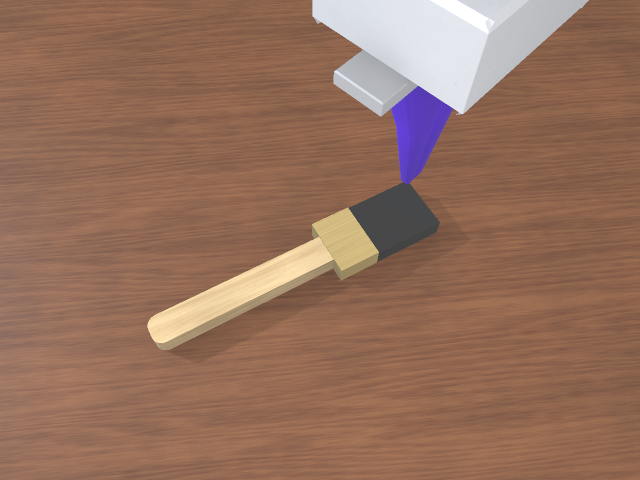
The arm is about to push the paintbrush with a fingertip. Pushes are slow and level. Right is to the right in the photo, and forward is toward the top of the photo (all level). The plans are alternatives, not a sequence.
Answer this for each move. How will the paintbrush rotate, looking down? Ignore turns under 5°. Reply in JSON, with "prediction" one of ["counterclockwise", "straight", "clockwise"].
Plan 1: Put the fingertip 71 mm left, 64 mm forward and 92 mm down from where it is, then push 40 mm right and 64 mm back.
{"prediction": "clockwise"}
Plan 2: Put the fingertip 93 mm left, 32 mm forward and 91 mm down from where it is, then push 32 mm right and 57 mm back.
{"prediction": "counterclockwise"}
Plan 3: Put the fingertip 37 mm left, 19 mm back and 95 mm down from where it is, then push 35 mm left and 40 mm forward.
{"prediction": "clockwise"}
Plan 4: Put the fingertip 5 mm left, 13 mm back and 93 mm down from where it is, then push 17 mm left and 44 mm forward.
{"prediction": "counterclockwise"}
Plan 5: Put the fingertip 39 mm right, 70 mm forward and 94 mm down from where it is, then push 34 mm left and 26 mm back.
{"prediction": "straight"}
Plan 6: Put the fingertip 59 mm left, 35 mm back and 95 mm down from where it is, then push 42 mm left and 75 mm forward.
{"prediction": "clockwise"}
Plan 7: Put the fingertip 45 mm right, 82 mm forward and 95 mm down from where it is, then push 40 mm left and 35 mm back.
{"prediction": "straight"}
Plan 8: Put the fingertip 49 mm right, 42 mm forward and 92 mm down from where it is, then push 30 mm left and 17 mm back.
{"prediction": "straight"}
